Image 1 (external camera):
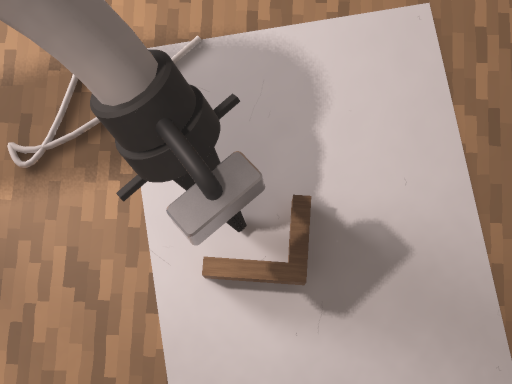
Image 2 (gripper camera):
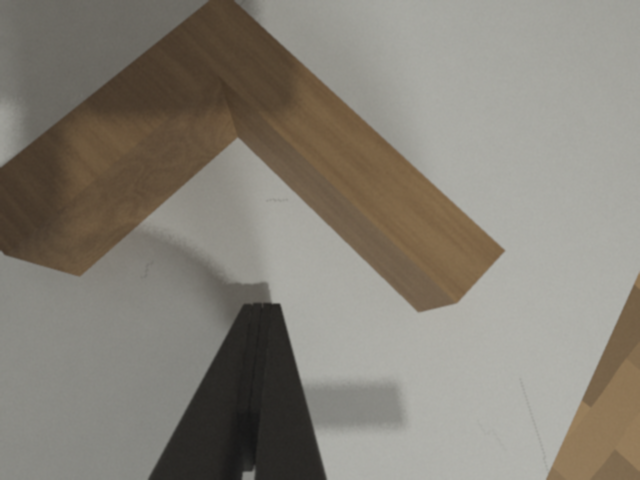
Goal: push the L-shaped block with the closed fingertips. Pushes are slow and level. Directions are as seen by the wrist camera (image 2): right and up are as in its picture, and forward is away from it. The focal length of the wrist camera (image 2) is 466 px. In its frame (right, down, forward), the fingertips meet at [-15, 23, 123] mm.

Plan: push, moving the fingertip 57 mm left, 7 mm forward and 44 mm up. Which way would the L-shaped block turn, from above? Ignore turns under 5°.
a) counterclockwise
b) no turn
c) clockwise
c

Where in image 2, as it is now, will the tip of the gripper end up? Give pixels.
[63, 167]

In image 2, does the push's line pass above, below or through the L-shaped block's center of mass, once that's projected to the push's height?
Below it

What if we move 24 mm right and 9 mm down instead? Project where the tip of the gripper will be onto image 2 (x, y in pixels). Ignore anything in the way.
[355, 361]

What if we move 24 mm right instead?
[354, 328]
